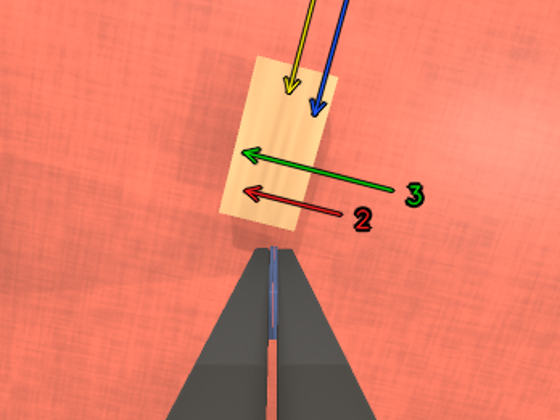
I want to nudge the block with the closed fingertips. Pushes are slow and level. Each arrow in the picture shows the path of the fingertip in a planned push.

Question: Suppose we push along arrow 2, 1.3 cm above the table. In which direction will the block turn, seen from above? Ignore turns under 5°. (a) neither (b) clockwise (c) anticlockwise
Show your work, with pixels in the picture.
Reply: The push goes from (340, 214) to (246, 190).
In the picture, it goes mostly left.
The center of mass is at (276, 141).
The push's line passes below the center of mass.
Pushing left, below the center of mass, turns it clockwise.
Answer: b
